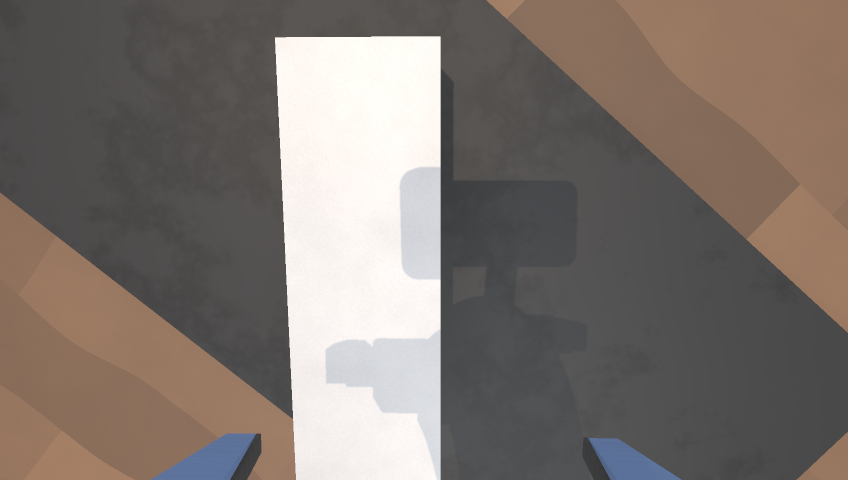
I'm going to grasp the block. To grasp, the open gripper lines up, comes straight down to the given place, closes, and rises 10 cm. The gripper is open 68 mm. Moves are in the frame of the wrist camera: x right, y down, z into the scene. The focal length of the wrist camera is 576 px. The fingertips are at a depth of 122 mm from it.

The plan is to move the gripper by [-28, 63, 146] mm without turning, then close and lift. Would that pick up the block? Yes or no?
No

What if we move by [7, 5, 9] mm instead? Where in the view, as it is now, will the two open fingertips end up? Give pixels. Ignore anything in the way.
[303, 452] and [603, 456]

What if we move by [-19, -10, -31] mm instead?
[85, 447] and [517, 452]
